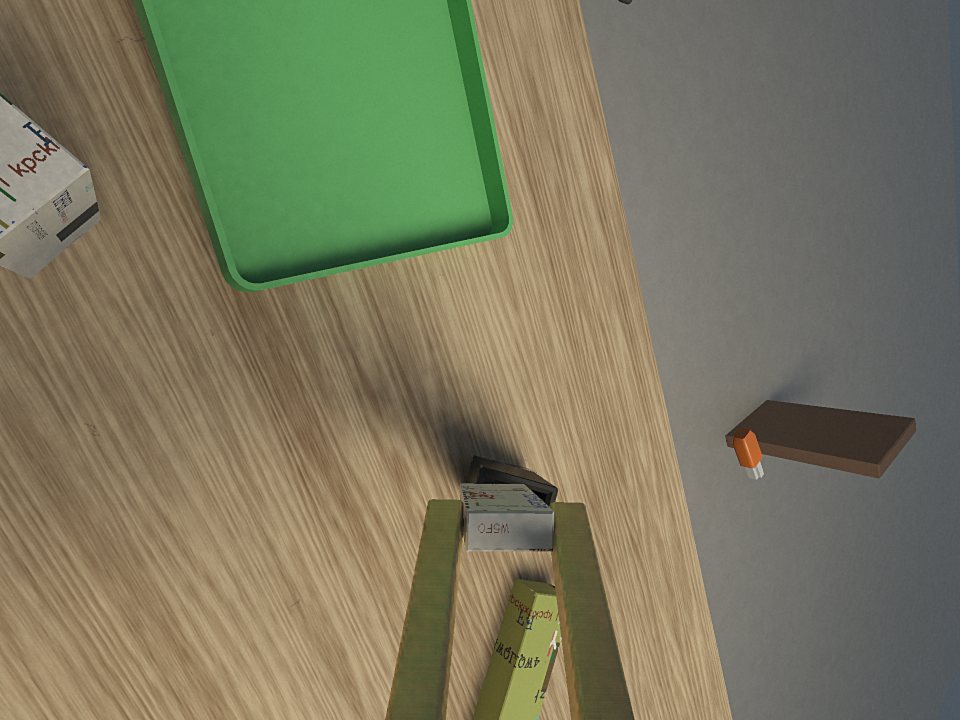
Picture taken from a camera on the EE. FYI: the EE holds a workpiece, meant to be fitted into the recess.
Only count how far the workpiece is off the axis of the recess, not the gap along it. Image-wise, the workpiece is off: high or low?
High
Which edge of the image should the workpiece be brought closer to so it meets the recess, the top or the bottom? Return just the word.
bottom
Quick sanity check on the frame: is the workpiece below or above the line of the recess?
Above
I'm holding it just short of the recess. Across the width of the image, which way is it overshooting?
To the left.
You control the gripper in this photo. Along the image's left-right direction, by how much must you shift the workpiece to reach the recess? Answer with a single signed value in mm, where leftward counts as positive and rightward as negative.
-10.0 mm
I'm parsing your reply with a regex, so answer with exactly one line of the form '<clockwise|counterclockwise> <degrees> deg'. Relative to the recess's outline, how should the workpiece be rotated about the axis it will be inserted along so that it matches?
clockwise 15 deg
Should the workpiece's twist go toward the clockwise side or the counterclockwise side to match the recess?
clockwise
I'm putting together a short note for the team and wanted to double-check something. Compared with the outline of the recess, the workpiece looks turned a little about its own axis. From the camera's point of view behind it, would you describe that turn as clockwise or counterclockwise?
Counterclockwise
